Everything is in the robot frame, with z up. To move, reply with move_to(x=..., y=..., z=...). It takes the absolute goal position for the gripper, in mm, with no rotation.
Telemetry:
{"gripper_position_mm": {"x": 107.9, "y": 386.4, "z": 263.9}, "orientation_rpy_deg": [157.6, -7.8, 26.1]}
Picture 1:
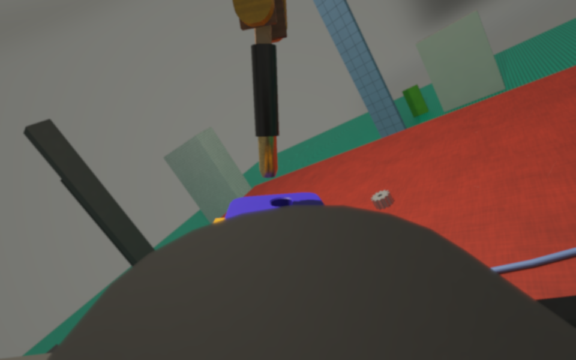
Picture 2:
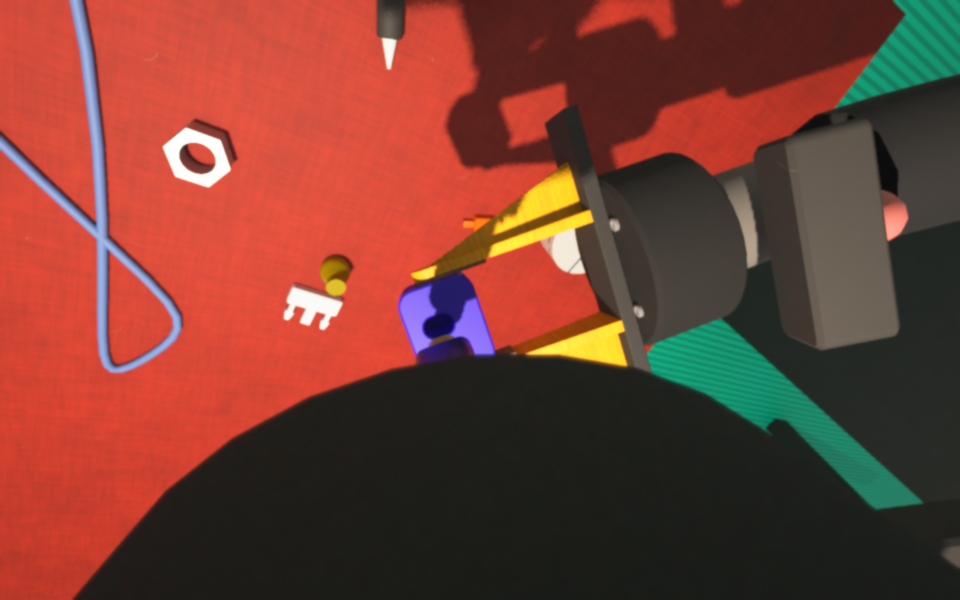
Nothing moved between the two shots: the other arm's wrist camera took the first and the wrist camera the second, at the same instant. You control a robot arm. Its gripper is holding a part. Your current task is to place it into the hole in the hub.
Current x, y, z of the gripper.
{"x": 107.9, "y": 386.4, "z": 263.9}
